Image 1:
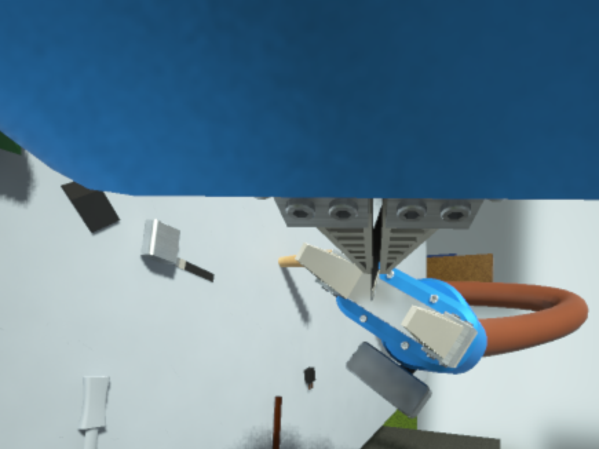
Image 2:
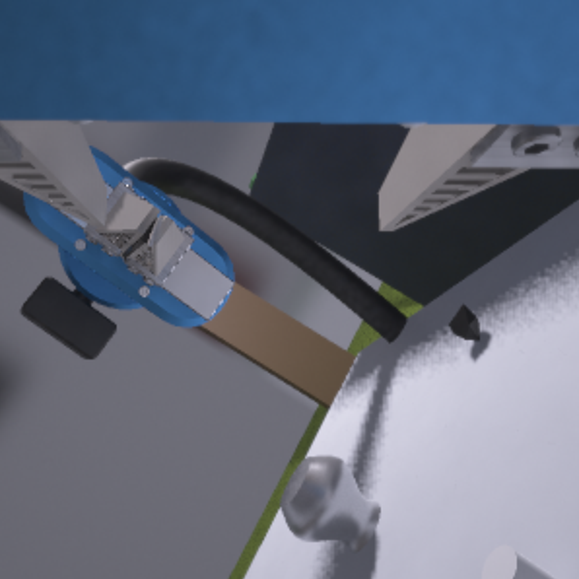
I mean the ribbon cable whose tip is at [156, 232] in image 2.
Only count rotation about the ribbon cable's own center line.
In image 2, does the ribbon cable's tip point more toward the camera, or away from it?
Toward
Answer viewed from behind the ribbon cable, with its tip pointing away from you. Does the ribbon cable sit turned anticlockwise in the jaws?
No
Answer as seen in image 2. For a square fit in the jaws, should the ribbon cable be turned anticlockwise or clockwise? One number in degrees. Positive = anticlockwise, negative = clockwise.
-15.4
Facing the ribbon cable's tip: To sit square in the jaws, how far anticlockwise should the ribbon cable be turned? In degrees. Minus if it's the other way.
-15.4
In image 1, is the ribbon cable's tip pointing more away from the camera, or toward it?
Away
